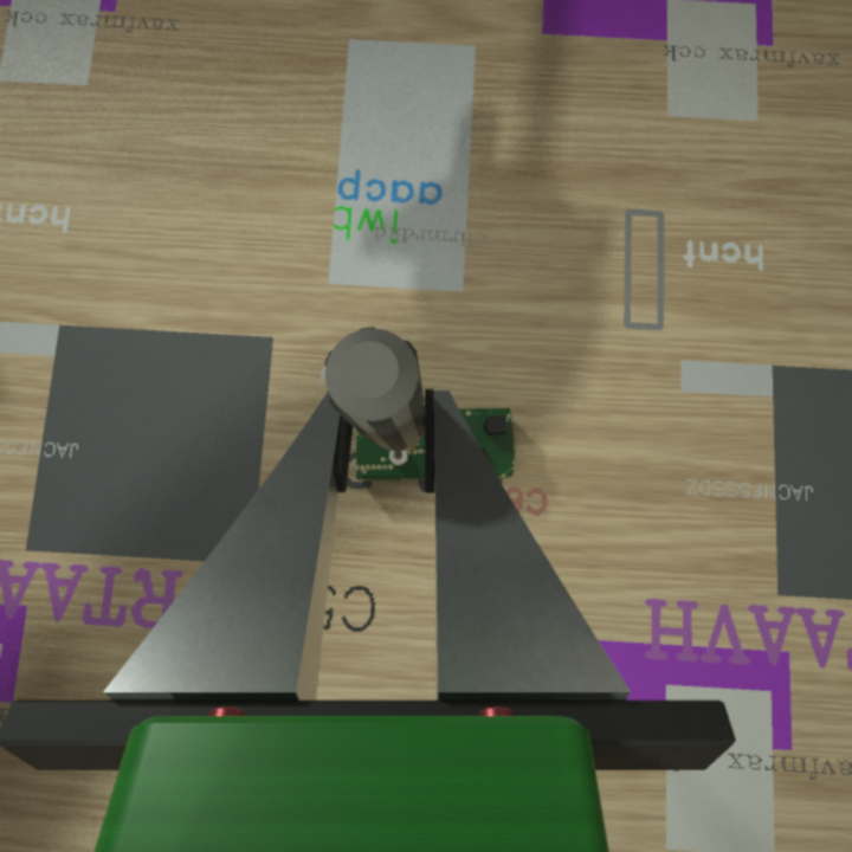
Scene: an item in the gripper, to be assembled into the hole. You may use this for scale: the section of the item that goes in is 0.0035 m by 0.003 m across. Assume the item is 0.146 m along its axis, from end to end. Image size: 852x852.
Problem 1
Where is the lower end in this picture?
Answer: (411, 448)
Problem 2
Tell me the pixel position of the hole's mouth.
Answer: (398, 455)
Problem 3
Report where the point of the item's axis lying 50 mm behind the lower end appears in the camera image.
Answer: (403, 435)
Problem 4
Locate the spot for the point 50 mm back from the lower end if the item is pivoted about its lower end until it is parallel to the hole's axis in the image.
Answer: (407, 431)
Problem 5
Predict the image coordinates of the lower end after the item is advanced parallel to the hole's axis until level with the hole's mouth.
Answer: (411, 450)
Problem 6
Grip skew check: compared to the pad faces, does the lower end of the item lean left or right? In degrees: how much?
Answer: Right, 1.3 deg
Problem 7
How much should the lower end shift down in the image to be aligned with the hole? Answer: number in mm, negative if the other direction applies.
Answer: 2
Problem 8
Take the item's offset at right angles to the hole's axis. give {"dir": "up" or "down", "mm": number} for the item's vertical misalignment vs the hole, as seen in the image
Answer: {"dir": "up", "mm": 2}
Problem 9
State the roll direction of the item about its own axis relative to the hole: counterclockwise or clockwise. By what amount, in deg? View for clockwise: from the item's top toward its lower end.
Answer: Unclear from this view: somewhere between 25.0 deg clockwise and 7.0 deg counterclockwise. I'd look again from closer, or from another side.
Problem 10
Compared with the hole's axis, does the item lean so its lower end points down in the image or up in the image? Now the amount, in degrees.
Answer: Up, 1.4 deg
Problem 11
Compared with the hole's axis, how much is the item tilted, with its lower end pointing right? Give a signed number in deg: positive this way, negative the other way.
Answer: 1.3
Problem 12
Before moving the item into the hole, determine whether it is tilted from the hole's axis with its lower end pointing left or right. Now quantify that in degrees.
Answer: Right, 1.3 deg
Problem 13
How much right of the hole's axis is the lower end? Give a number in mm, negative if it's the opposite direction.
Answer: 5
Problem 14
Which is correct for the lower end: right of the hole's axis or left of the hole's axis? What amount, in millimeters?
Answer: Right, 5 mm
